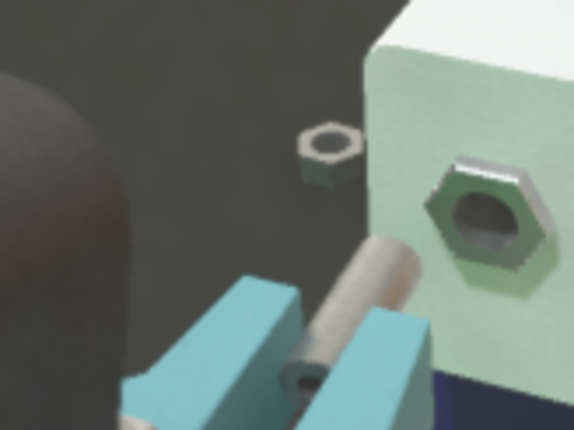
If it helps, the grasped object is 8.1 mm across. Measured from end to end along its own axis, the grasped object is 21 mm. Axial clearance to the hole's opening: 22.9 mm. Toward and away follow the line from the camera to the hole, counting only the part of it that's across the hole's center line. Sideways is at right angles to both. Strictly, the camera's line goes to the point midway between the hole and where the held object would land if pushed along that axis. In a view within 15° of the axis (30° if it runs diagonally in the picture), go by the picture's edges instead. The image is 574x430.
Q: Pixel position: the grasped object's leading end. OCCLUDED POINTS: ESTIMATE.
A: (390, 263)
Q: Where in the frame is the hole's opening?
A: (484, 221)
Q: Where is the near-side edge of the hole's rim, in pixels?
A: (498, 198)
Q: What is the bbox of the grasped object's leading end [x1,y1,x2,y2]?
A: [358, 235, 423, 291]
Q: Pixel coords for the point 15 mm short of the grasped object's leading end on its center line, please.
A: (336, 352)
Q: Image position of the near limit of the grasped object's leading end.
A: (403, 241)
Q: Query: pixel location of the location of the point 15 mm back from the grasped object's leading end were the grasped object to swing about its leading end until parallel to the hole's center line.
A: (334, 350)
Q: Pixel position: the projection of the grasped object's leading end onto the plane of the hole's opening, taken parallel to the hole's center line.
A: (461, 154)
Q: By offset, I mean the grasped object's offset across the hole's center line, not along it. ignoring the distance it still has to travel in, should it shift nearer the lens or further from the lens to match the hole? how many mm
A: further from the lens, 8 mm
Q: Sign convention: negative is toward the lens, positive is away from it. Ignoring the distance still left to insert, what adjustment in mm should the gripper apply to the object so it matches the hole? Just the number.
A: 8
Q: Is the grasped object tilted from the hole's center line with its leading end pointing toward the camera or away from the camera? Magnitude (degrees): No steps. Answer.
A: 0.3° toward
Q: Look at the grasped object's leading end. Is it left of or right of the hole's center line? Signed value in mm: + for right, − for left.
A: -7
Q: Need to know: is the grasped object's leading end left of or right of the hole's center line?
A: Left
